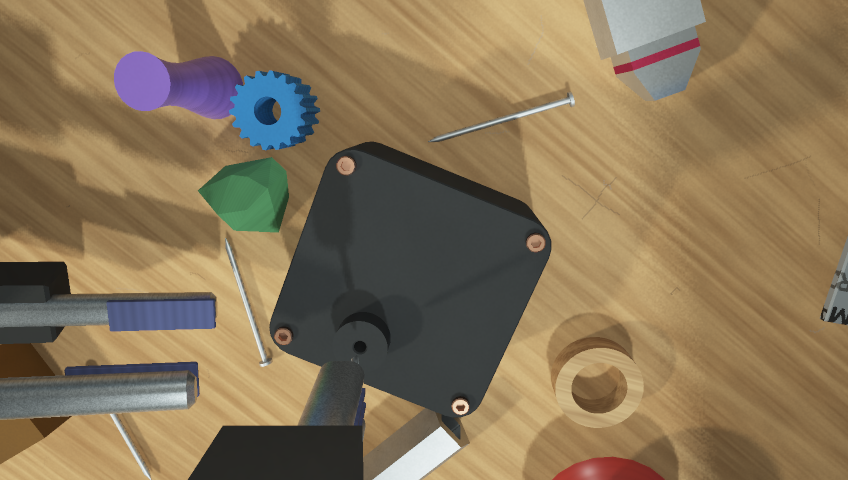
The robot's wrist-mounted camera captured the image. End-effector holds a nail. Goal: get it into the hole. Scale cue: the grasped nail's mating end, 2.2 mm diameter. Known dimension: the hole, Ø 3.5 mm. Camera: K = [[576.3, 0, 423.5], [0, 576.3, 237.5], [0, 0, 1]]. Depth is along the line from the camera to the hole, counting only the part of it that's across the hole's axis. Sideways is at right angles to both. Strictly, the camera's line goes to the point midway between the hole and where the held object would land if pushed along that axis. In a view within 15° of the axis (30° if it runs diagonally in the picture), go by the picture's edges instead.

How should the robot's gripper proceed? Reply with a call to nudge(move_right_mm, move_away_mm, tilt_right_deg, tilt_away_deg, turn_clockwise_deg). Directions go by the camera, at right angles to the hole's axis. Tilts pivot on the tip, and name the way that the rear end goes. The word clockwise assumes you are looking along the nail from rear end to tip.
nudge(0.0, 0.0, -3, 2, 0)

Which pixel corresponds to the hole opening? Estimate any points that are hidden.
[359, 347]

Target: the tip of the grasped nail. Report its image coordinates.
[356, 355]

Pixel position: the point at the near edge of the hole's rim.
[362, 341]

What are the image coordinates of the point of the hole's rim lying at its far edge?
[357, 352]

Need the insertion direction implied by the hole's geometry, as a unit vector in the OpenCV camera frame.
[0.06, -0.22, 0.97]

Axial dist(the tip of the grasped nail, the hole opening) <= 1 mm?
No

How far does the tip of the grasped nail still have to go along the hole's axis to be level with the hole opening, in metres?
0.006 m

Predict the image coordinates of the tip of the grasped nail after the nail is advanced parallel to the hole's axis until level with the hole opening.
[359, 347]
